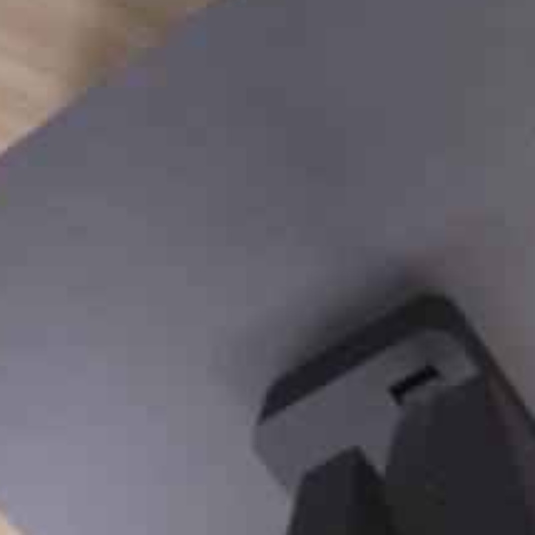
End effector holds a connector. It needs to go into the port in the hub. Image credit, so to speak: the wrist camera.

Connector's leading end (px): x=440, y=404
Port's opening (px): x=422, y=394
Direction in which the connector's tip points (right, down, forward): [0.06, -0.35, 0.93]
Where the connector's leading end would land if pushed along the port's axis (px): x=440, y=378
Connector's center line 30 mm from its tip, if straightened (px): x=441, y=527
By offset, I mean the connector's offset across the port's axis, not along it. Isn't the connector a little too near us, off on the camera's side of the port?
Yes
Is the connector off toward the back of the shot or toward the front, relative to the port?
Toward the front
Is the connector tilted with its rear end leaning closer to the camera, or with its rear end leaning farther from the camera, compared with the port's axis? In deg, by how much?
Closer, 5.2°
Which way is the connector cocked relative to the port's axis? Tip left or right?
Right
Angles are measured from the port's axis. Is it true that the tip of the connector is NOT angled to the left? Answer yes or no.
yes
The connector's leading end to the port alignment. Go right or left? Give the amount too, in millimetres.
Left, 2.8 mm
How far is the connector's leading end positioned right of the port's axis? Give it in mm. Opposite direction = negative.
2.8
